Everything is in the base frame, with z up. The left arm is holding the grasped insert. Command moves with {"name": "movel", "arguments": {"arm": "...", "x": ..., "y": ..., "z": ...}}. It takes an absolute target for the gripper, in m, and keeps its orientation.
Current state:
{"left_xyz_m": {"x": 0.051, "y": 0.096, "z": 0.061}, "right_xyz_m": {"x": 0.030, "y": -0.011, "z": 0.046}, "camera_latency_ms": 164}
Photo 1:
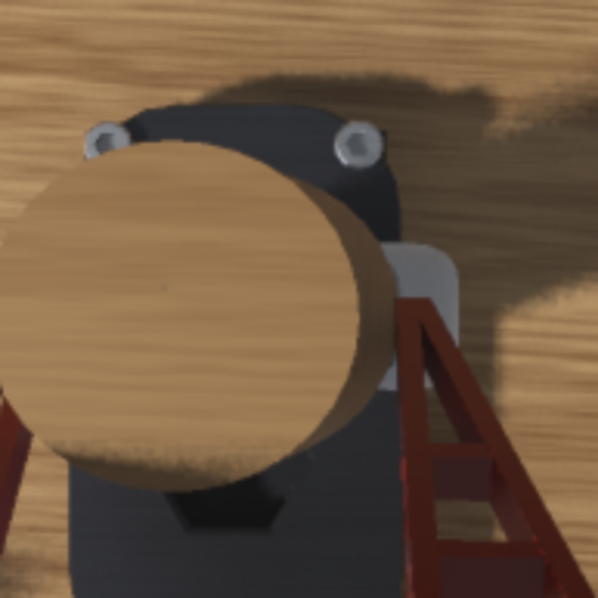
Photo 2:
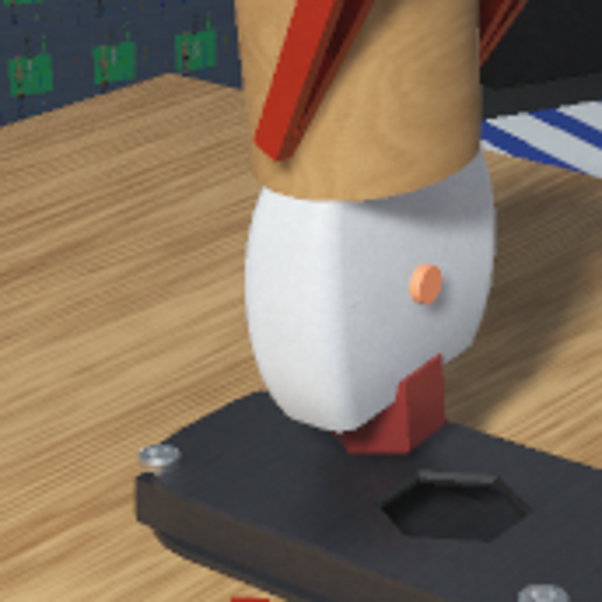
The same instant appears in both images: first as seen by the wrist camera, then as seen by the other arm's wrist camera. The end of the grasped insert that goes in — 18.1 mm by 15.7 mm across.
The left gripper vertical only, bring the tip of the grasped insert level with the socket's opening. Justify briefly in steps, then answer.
Now at {"x": 0.051, "y": 0.096, "z": 0.061}
Move by {"x": 0.000, "y": 0.000, "z": -0.003}
x: 0.051 + 0.000 = 0.051
y: 0.096 + 0.000 = 0.096
z: 0.061 - 0.003 = 0.058
Answer: {"name": "movel", "arguments": {"arm": "left", "x": 0.051, "y": 0.096, "z": 0.058}}
